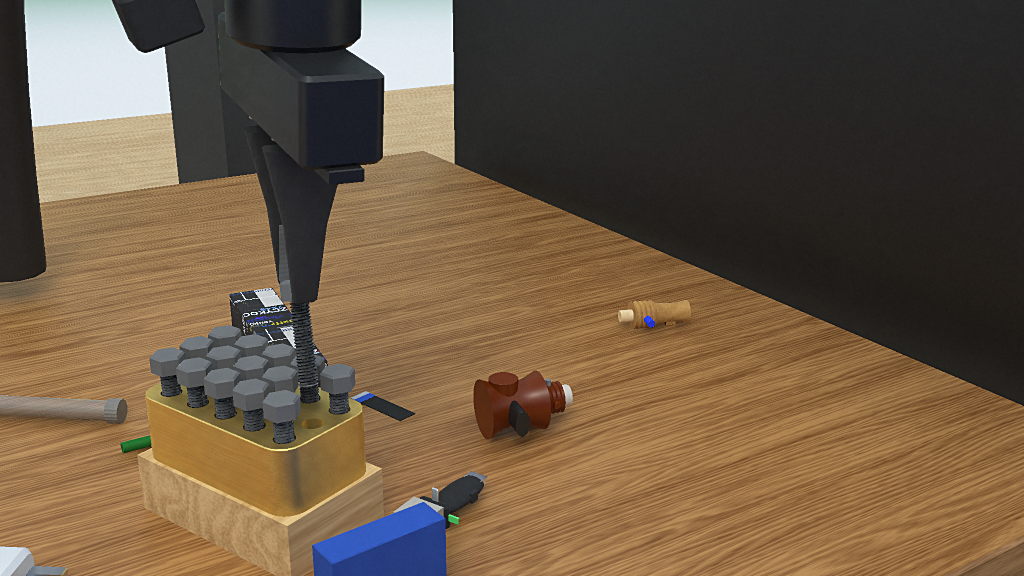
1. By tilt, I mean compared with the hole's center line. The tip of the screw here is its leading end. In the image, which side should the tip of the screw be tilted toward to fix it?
Left
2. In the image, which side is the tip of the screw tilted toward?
Right
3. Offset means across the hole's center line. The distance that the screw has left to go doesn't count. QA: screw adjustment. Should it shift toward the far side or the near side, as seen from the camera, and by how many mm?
Near side, 3.1 mm
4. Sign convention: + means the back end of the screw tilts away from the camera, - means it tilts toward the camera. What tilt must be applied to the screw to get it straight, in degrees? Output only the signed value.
-15
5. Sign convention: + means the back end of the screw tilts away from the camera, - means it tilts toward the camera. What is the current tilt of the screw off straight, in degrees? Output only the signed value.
+15
